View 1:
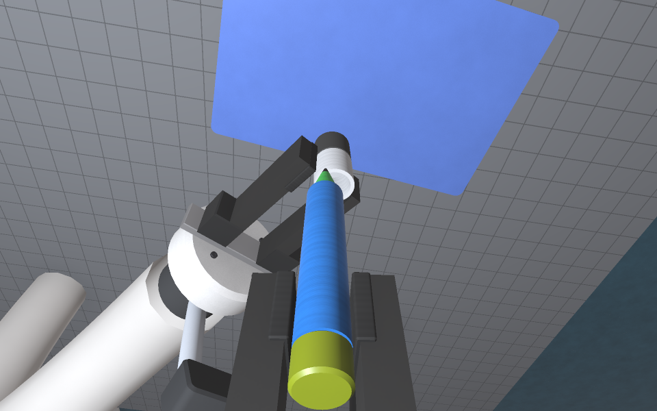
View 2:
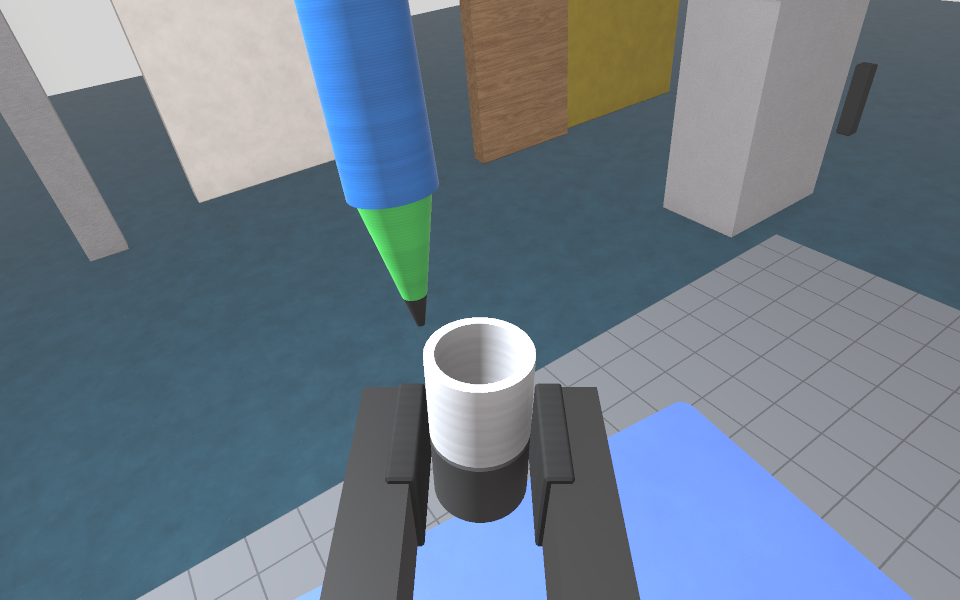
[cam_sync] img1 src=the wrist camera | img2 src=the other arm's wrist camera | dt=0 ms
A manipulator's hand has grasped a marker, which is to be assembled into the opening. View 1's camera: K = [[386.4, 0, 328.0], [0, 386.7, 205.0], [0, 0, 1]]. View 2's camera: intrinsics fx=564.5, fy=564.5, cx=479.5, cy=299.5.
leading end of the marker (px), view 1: (325, 169)
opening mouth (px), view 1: (334, 185)
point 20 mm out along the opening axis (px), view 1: (335, 208)
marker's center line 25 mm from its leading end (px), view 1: (325, 191)
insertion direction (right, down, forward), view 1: [-0.03, -0.63, 0.78]
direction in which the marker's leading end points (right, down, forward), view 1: [0.00, -0.51, 0.86]
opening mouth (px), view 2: (479, 352)
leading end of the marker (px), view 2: (421, 324)
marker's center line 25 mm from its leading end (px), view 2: (397, 214)
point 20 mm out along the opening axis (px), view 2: (478, 269)
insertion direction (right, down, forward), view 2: [0.01, 0.81, 0.59]
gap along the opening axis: 2 mm
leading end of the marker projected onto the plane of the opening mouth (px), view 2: (421, 333)
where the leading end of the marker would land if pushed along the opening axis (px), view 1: (325, 167)
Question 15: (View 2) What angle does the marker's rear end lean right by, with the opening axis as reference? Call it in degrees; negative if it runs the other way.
-6
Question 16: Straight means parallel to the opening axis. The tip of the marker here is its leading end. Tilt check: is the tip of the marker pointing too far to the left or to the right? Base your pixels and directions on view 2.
right
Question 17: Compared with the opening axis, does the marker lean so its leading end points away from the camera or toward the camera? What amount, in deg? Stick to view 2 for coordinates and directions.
5° toward
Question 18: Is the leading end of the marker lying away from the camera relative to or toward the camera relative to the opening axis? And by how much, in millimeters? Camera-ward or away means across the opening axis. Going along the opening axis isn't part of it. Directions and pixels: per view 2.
7 mm away
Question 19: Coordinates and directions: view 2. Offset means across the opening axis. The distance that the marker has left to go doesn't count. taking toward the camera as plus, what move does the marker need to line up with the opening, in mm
+7 mm
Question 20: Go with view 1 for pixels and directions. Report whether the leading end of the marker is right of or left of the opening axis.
left
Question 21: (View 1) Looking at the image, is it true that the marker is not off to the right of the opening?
Yes
